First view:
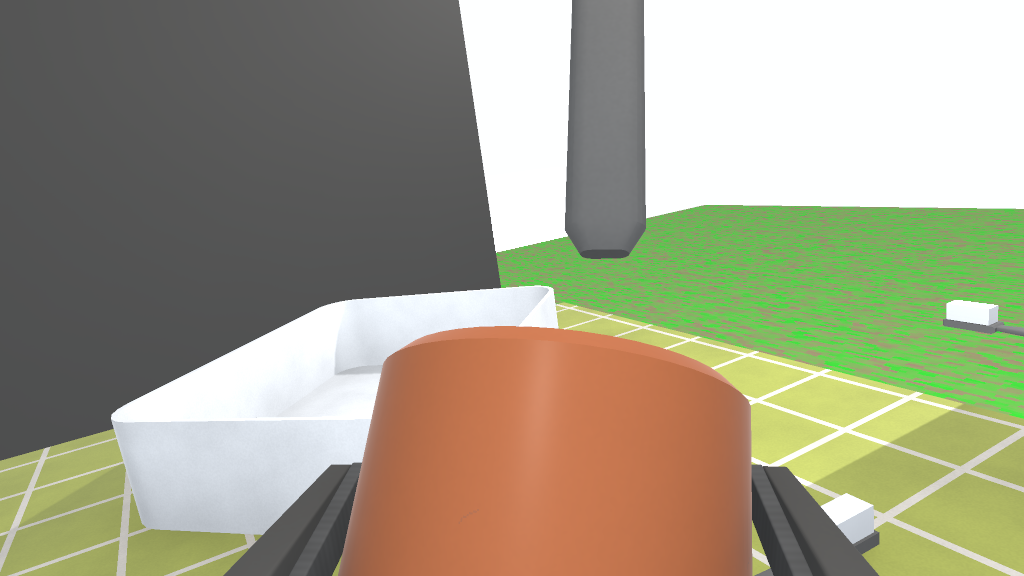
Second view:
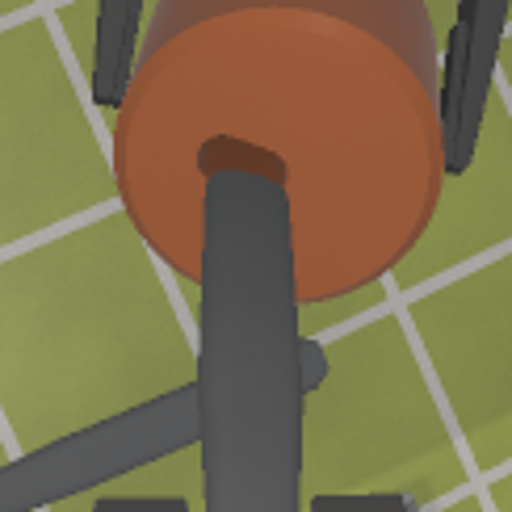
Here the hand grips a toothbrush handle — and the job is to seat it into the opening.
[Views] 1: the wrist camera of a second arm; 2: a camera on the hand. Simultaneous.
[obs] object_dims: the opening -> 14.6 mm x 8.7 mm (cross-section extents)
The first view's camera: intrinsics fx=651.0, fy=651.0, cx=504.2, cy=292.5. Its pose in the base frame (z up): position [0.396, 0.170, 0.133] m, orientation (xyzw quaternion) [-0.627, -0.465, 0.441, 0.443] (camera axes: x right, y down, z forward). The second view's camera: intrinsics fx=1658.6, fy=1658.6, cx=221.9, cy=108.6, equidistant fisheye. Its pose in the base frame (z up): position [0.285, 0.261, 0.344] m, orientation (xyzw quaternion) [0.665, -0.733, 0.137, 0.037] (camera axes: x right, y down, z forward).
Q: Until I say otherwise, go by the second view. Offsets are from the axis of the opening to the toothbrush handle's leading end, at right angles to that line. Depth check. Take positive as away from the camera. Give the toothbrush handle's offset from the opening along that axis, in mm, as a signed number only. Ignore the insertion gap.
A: -6.8
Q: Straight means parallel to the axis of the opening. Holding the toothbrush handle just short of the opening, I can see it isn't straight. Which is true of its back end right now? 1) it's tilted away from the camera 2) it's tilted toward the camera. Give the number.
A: 2
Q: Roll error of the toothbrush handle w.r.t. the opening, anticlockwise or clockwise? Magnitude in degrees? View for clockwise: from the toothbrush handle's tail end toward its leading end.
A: 4° anticlockwise
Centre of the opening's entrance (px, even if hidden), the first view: (597, 388)
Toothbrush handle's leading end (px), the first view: (604, 254)
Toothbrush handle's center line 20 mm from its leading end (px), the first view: (605, 136)
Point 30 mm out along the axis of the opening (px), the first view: (612, 211)
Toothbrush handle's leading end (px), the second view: (246, 184)
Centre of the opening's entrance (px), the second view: (242, 167)
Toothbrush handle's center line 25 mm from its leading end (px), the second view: (248, 261)
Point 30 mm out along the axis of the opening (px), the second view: (225, 263)
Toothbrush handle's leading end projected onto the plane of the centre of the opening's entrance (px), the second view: (256, 129)
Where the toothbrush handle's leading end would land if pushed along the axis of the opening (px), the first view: (594, 375)
